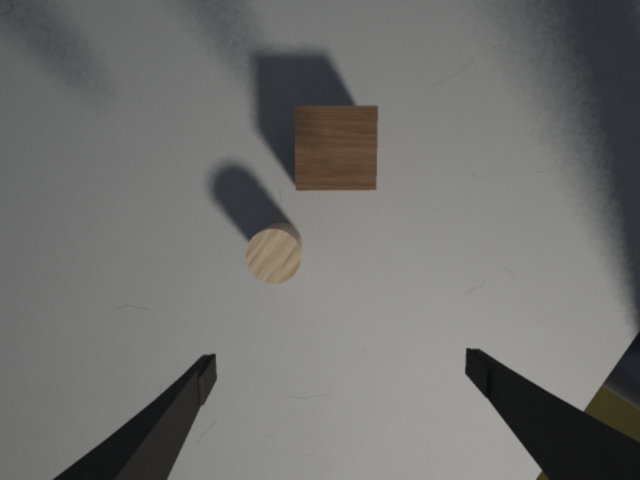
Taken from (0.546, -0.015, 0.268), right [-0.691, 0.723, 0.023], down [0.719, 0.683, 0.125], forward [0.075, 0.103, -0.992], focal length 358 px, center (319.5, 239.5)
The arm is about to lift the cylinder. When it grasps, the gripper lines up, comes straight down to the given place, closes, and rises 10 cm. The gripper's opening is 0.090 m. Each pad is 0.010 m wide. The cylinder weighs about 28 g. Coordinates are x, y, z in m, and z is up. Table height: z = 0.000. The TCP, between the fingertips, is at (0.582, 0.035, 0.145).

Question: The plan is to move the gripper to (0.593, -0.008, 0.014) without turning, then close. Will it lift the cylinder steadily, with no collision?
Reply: Yes.

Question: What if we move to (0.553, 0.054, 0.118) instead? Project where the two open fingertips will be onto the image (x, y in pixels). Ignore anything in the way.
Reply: (312, 318) and (518, 314)

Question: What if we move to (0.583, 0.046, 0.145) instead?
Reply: (238, 388) and (484, 382)

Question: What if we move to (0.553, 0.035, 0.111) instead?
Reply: (280, 285) and (479, 281)

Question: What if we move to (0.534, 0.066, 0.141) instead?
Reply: (370, 323) and (609, 318)

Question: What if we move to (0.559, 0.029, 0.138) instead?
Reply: (252, 304) and (491, 299)

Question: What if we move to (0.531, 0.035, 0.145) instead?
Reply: (315, 265) and (569, 261)

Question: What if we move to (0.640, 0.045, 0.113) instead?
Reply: (167, 434) and (361, 429)
